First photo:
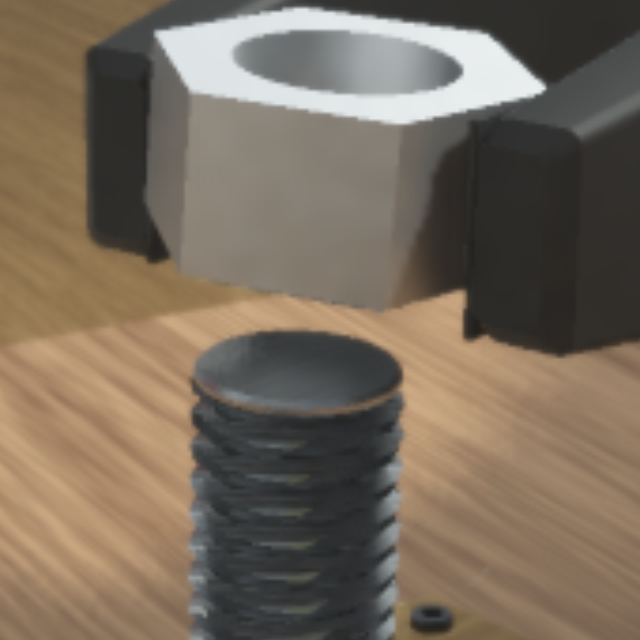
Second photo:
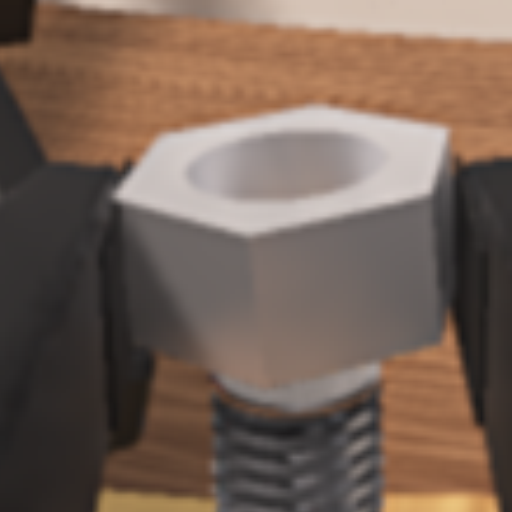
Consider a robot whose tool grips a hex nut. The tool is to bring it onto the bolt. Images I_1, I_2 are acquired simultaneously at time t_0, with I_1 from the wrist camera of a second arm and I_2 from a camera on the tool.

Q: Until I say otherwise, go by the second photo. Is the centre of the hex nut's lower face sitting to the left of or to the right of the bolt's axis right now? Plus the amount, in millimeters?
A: 0.7 mm right

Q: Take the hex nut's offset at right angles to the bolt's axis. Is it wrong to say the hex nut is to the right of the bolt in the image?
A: No
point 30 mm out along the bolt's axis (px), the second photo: (285, 53)
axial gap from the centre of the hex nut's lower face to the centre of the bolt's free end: 8.2 mm

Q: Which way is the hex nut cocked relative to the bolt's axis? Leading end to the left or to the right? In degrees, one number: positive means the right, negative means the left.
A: +4
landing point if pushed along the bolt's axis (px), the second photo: (303, 392)
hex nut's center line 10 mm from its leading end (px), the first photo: (343, 109)

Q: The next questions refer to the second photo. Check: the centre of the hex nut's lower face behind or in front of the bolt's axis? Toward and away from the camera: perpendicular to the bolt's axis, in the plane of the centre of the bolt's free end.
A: in front
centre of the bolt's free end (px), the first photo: (298, 364)
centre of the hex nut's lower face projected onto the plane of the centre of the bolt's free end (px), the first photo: (329, 343)
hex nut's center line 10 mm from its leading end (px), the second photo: (290, 203)
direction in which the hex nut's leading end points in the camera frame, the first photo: [-0.06, 0.94, 0.33]
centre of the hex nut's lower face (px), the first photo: (332, 238)
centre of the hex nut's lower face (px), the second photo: (300, 309)
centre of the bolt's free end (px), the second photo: (295, 366)
